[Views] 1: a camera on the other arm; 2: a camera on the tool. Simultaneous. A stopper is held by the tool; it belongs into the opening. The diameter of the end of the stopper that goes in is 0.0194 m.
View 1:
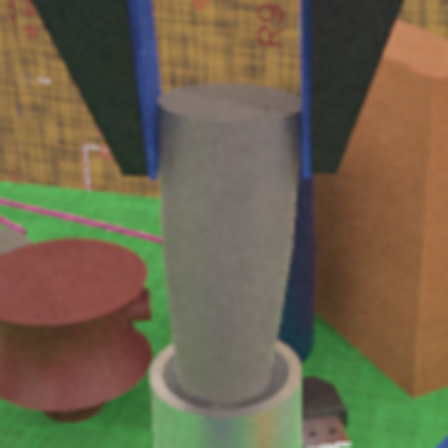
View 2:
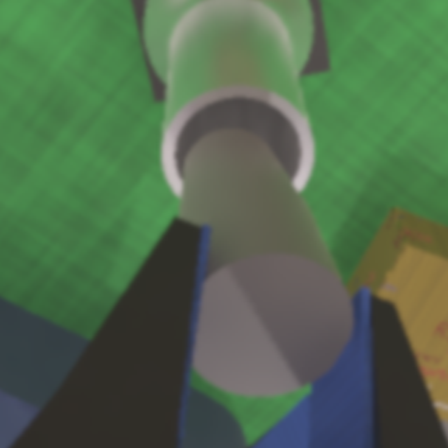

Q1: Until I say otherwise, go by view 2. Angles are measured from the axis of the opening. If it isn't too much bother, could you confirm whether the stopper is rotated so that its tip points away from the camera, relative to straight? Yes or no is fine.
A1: Yes

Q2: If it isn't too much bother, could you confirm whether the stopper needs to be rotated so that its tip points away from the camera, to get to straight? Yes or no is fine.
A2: No

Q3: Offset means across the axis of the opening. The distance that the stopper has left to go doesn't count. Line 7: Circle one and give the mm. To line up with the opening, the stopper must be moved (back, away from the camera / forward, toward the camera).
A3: Forward, toward the camera, 2 mm

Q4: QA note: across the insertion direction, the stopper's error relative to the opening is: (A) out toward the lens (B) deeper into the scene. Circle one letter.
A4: B

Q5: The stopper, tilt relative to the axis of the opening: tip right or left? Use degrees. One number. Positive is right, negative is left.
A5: -4

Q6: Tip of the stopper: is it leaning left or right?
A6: Left.
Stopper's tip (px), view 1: [223, 376]
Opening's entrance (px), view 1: [225, 370]
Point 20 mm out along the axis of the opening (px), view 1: [222, 260]
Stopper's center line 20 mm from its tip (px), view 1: [226, 260]
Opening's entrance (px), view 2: [238, 155]
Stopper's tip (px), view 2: [229, 170]
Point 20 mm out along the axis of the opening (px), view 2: [243, 220]
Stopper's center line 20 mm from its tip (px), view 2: [244, 230]
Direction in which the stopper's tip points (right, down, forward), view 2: [-0.15, -0.42, 0.90]
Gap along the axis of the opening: 1 mm
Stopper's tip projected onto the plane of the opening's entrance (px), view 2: [229, 168]
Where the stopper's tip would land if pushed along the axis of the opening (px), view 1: [223, 380]

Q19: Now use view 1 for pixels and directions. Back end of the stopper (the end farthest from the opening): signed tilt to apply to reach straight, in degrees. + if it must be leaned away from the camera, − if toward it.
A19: -4°

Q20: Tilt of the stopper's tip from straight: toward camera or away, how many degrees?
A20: Toward, 4°
